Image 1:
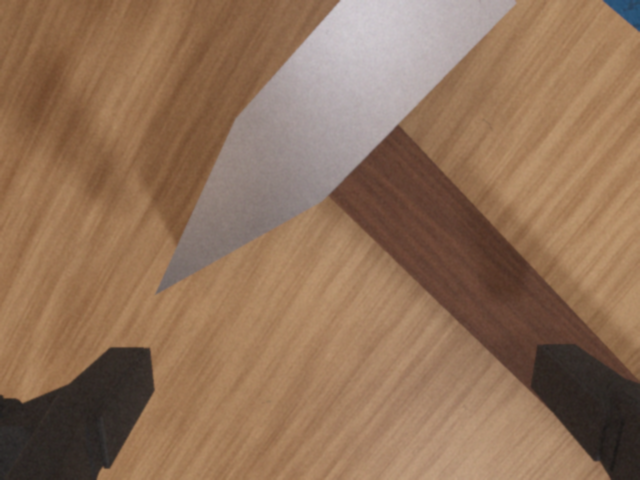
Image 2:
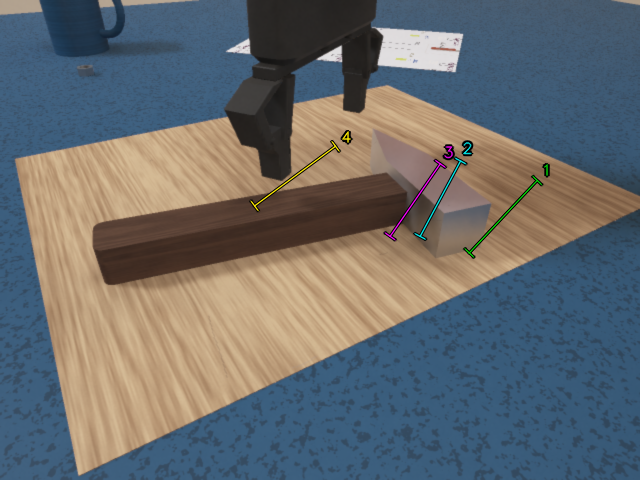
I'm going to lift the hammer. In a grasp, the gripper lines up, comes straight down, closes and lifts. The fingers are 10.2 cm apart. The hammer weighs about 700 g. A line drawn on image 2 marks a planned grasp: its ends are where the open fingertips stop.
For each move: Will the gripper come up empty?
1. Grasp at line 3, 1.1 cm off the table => No.
